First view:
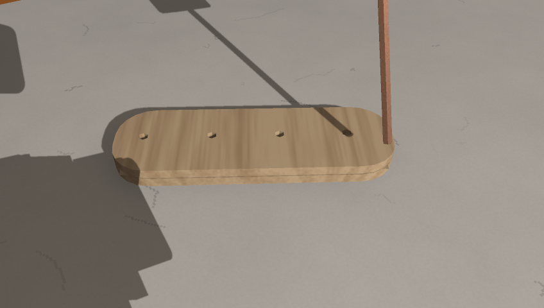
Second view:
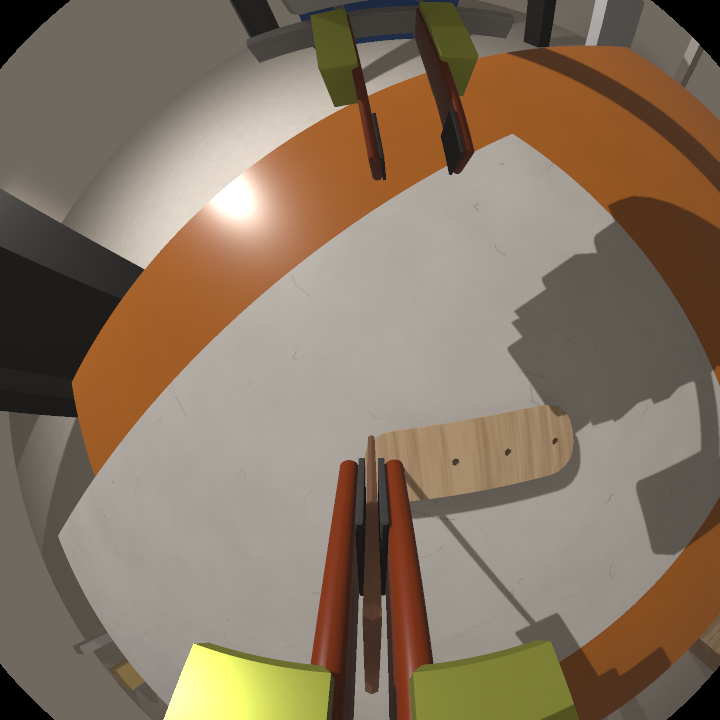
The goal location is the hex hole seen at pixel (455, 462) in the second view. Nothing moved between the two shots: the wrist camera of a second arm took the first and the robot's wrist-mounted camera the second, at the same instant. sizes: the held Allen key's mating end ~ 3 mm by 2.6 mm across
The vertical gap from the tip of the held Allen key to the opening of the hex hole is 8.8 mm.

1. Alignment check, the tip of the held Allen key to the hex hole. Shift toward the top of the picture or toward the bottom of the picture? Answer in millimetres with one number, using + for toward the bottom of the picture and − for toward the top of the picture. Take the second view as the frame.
11
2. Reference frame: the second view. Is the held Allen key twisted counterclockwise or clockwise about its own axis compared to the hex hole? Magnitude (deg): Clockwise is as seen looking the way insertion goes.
Can't tell exactly from this view: somewhere between 16° clockwise and 18° counterclockwise. A closer look or another angle would help.
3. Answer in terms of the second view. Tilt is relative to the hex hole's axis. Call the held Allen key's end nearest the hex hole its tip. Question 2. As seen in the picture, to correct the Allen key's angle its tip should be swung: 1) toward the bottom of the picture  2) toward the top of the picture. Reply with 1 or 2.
1
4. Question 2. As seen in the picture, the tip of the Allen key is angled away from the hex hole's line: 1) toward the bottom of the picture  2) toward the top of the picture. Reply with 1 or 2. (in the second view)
2
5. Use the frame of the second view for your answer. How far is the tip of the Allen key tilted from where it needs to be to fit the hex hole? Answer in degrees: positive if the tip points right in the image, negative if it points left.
-10°
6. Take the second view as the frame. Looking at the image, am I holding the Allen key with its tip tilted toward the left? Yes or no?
Yes
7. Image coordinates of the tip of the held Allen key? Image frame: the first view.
(387, 142)
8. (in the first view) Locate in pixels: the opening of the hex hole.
(279, 133)
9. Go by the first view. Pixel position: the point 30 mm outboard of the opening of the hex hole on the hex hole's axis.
(281, 57)
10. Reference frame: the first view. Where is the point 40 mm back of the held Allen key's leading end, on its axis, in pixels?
(383, 11)
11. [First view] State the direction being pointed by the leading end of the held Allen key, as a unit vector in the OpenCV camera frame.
[0.14, 0.87, 0.47]
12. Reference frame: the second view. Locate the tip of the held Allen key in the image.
(371, 438)
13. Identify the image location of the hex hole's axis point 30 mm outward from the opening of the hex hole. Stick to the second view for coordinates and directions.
(466, 478)
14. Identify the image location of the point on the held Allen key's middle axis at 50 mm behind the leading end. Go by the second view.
(371, 505)
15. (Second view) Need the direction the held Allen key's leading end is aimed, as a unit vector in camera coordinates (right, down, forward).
[0.03, -0.08, 1.00]
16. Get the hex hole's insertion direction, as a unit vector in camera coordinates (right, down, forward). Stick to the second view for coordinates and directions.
[0.20, 0.15, 0.97]
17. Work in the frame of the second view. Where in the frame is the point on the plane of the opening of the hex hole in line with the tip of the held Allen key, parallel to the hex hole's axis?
(374, 436)
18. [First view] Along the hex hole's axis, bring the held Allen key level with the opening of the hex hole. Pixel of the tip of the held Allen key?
(383, 163)
